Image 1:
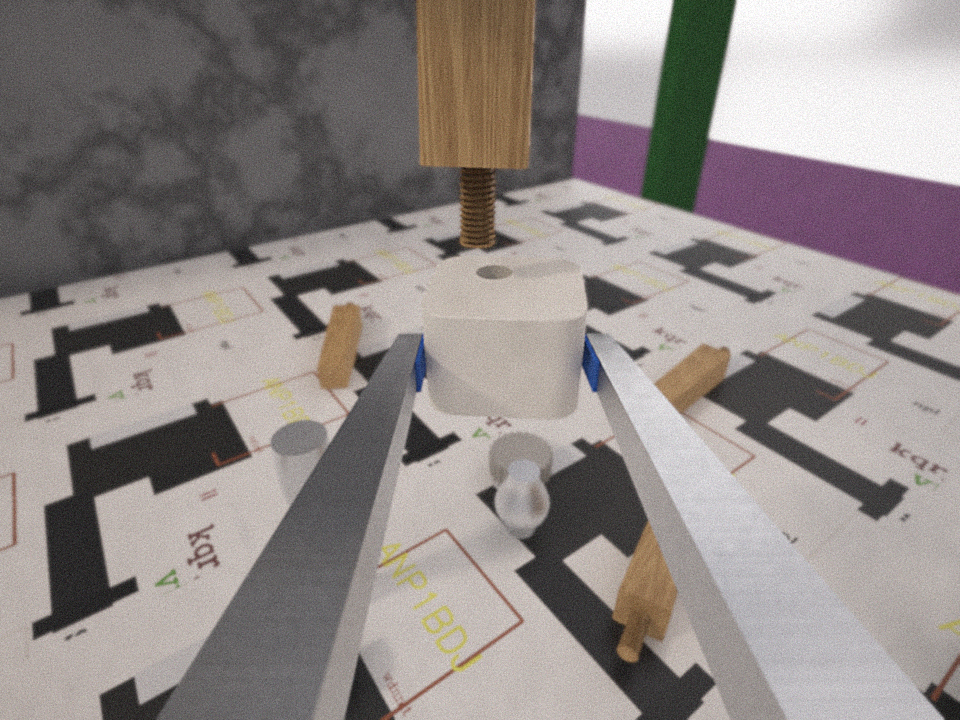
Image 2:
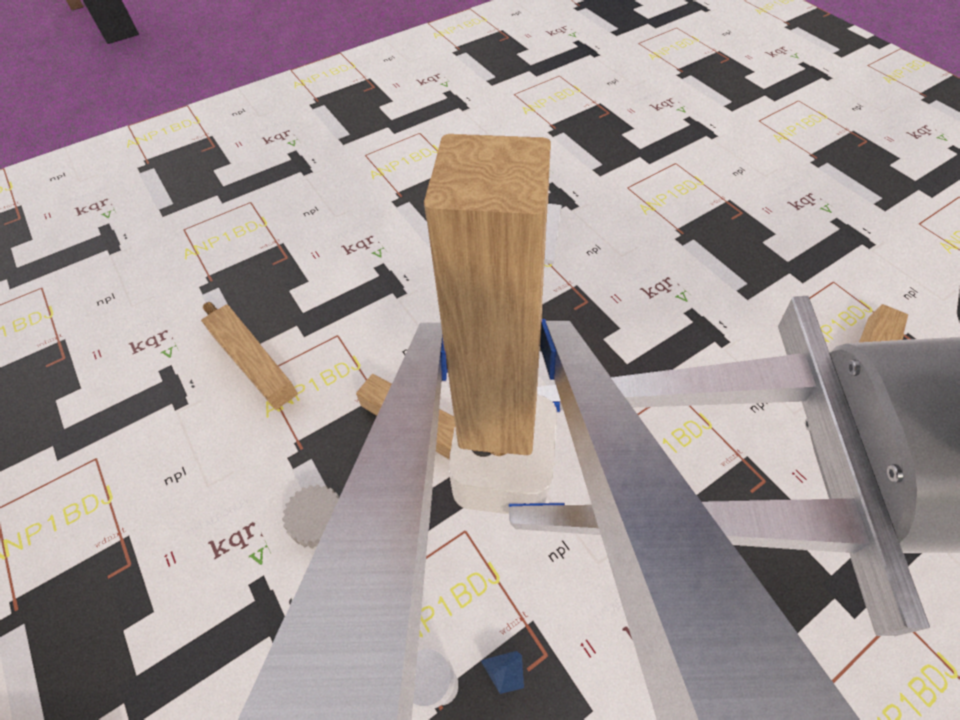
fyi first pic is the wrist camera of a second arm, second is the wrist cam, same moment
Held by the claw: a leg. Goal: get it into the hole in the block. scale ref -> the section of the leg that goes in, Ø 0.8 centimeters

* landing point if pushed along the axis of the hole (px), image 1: [478, 281]
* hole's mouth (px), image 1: [494, 272]

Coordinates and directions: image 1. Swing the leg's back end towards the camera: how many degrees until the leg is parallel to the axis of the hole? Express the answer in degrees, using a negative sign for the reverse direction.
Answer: 1.9

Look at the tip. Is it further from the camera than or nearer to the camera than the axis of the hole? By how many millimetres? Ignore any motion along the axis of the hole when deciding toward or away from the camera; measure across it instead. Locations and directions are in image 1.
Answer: nearer, 5.1 mm

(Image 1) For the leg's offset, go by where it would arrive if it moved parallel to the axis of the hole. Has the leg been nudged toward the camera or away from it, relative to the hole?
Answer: Toward it
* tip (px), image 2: [499, 445]
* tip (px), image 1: [477, 242]

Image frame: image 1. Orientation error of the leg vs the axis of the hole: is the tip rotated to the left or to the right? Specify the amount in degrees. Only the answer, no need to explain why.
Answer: left, 1.5°
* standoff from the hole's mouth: 9.2 mm
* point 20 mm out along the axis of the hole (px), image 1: [494, 186]
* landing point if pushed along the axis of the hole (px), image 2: [498, 456]
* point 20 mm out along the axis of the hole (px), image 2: [482, 418]
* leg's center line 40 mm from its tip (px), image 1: [479, 31]
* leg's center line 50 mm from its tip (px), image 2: [496, 355]
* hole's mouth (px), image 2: [483, 444]

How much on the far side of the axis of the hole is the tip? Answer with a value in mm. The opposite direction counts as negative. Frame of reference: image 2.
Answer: -3.9
